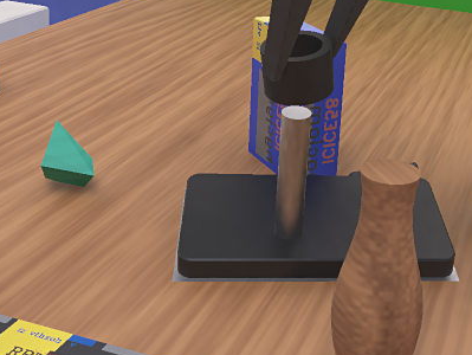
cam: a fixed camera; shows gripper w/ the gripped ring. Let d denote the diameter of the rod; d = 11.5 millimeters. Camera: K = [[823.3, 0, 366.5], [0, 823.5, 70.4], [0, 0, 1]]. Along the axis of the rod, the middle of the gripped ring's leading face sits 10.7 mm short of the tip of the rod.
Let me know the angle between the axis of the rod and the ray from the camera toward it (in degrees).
63°
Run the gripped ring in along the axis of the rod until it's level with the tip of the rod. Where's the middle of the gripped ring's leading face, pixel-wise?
(297, 114)
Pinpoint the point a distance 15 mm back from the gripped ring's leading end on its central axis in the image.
(296, 53)
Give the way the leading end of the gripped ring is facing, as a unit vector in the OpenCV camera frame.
[0.03, 0.89, 0.46]
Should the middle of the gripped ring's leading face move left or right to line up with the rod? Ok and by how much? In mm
0 mm
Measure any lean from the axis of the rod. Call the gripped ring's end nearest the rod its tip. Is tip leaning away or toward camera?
away
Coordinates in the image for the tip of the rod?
(296, 112)
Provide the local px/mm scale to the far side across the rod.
1.2
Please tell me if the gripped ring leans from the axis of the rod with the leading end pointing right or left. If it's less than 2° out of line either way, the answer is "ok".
Right
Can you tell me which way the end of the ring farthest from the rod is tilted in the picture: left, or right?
Left
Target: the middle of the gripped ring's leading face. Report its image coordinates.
(299, 88)
